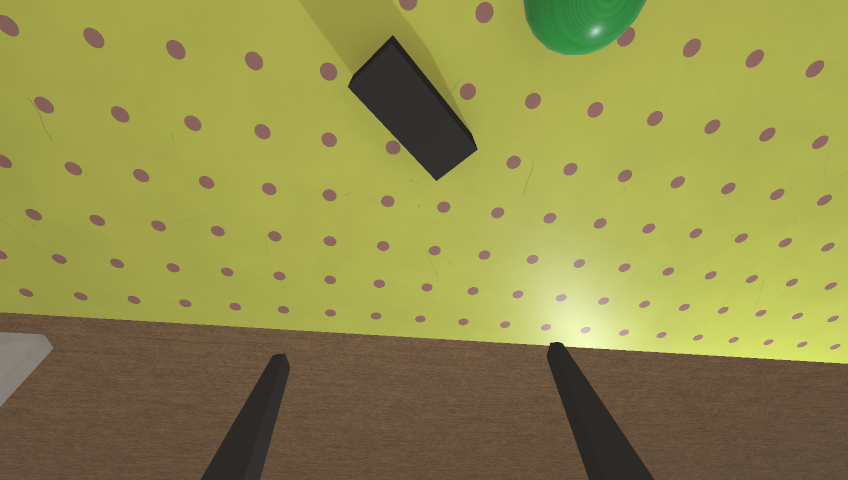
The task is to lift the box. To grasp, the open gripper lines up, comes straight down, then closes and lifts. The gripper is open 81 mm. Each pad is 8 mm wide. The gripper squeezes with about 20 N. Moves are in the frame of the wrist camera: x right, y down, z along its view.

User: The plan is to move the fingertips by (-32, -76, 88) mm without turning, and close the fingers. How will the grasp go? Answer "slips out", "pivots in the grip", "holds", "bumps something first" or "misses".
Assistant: bumps something first
